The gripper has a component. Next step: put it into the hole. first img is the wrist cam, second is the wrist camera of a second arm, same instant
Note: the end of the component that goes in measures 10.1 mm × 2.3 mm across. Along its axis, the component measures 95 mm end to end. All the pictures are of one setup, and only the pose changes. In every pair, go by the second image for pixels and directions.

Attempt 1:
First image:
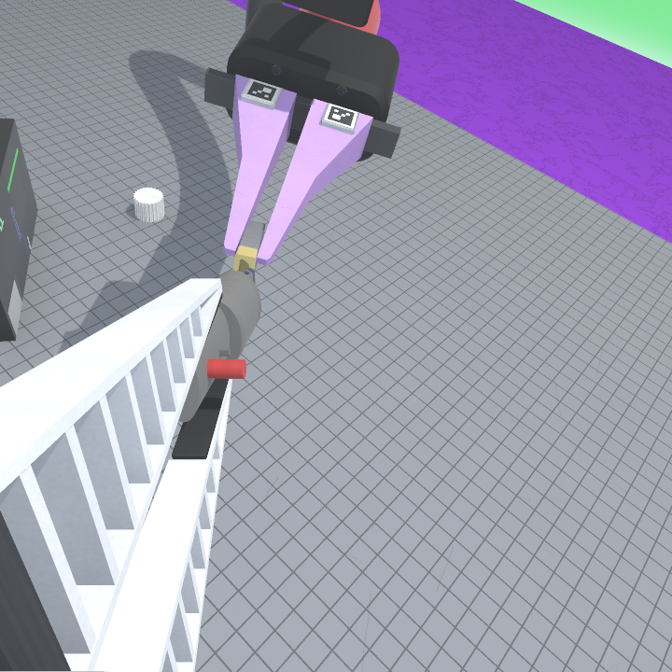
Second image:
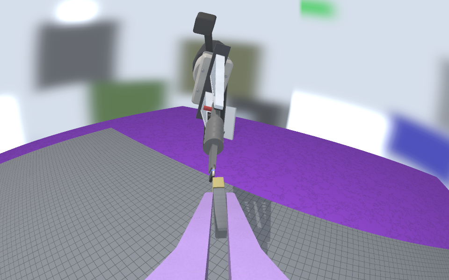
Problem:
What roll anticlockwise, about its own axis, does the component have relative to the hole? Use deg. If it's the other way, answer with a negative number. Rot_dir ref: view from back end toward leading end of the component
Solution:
+13.6

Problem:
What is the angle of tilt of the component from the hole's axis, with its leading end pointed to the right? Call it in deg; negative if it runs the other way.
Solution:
-5.3
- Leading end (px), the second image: [211, 179]

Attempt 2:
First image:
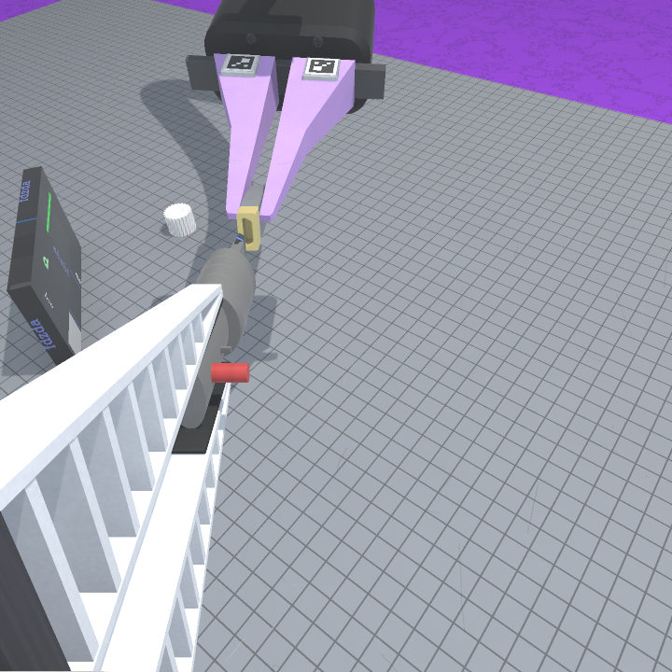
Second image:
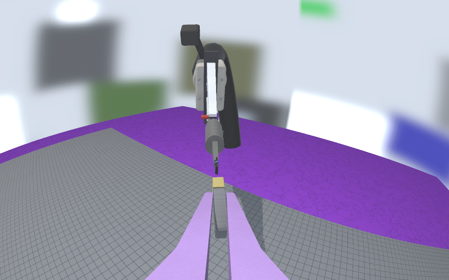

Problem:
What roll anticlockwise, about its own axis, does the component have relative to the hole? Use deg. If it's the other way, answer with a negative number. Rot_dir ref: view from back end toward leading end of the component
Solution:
0.0

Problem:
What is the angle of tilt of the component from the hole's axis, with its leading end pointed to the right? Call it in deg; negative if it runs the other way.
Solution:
0.0
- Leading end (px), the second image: [216, 170]
